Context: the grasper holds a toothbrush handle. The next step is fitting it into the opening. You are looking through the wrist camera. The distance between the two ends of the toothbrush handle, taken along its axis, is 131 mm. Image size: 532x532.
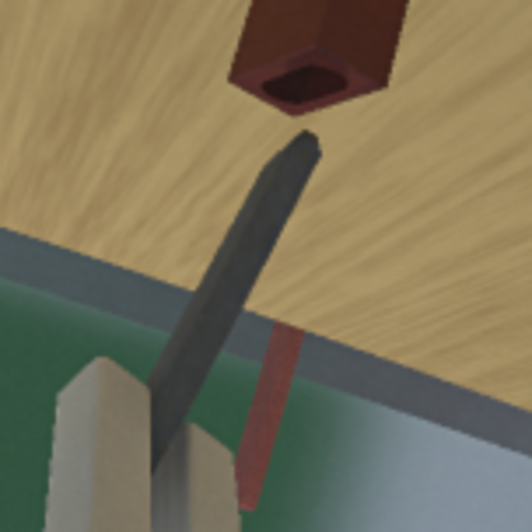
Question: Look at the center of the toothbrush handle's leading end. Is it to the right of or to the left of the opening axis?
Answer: Right

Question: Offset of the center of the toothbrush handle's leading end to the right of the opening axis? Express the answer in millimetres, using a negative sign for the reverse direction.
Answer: +2.1

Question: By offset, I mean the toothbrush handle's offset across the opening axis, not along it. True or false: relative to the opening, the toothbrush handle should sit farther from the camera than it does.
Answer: False

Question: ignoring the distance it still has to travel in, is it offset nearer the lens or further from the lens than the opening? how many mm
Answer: further from the lens, 5.0 mm

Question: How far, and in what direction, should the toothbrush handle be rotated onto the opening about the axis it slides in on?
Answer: 13.0 degrees clockwise

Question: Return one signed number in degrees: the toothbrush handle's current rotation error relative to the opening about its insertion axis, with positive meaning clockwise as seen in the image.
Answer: -13.0

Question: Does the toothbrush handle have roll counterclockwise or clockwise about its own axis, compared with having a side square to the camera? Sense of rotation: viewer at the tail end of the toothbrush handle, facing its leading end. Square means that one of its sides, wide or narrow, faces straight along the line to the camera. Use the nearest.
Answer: Clockwise

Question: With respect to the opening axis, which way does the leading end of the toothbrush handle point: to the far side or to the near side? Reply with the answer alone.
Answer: Far side

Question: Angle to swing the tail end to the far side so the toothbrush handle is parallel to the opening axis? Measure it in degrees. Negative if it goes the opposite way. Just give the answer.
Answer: +13.4

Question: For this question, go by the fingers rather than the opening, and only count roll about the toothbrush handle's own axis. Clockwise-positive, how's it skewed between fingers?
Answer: -13.0°

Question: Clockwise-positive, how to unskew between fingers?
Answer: +13.0°

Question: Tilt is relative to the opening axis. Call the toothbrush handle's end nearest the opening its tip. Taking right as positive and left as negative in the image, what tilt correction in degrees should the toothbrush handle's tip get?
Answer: -10.1°

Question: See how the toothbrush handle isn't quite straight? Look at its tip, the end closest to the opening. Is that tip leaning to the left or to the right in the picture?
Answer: Right

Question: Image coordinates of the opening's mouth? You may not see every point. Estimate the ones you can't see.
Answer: (303, 85)

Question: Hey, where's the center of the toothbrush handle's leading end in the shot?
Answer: (300, 144)

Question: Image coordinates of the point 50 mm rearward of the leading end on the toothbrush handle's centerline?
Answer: (169, 390)

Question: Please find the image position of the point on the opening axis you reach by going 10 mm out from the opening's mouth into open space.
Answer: (288, 138)

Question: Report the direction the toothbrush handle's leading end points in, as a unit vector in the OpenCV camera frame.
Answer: [0.44, -0.83, 0.34]

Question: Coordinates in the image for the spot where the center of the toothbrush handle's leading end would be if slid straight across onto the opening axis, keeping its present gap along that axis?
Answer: (291, 130)

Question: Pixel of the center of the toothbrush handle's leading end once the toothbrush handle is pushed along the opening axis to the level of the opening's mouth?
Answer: (312, 100)
